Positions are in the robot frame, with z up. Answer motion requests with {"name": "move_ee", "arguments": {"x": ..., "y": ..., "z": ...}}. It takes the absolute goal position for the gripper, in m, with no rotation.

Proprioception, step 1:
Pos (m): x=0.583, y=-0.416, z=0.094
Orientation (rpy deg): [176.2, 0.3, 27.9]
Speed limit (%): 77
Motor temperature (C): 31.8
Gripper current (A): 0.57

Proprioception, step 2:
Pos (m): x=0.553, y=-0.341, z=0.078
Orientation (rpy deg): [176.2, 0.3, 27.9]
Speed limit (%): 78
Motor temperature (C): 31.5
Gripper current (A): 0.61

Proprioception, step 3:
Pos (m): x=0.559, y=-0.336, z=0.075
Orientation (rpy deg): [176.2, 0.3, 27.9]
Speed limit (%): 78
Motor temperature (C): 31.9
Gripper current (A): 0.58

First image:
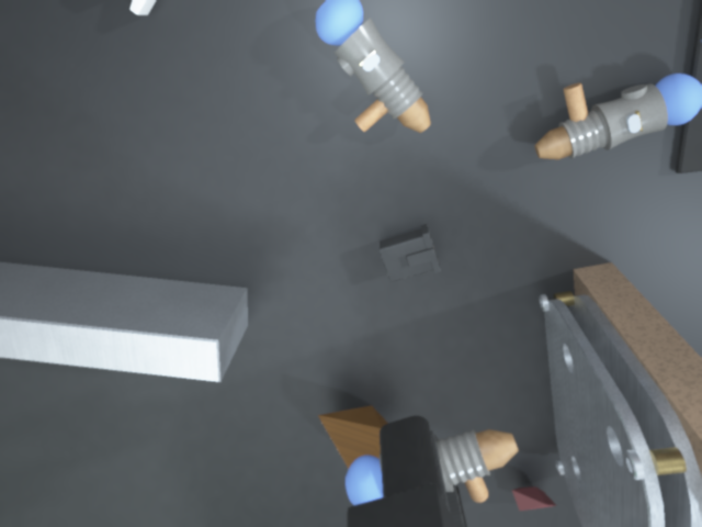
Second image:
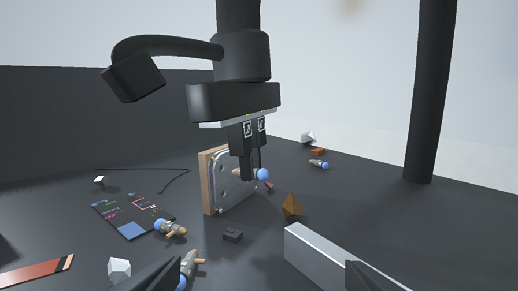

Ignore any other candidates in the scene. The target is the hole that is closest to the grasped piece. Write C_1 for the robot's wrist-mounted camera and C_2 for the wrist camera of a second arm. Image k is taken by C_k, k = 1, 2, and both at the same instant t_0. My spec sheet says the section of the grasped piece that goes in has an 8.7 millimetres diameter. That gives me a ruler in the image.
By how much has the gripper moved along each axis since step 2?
x=0.006, y=0.005, z=-0.003

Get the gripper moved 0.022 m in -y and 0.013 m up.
{"name": "move_ee", "arguments": {"x": 0.559, "y": -0.358, "z": 0.088}}
